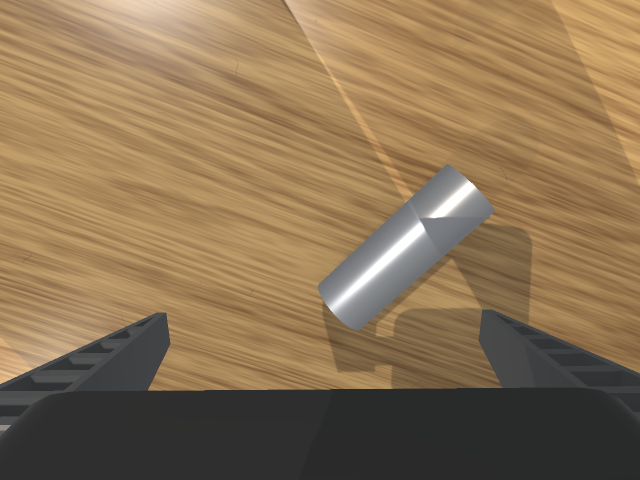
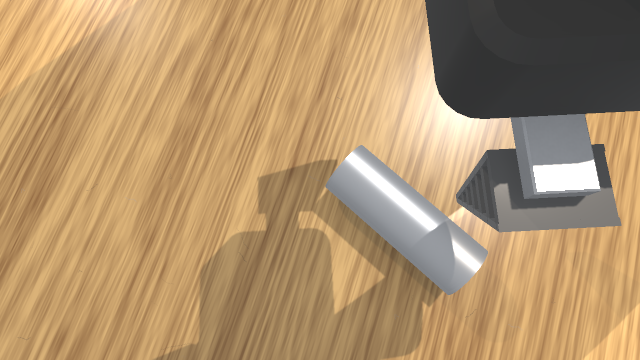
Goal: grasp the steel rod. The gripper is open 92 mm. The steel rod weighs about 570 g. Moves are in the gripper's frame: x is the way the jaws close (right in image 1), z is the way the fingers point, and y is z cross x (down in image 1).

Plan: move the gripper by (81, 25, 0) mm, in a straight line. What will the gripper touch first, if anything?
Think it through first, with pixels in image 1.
Path of the gripper's tip: (323, 326) to (584, 394)
Height above the table: 107 mm to 107 mm
Nothing is in the way.
Answer: Nothing

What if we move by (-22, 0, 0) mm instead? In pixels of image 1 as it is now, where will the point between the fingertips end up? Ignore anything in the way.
(248, 327)

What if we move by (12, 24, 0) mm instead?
(361, 393)
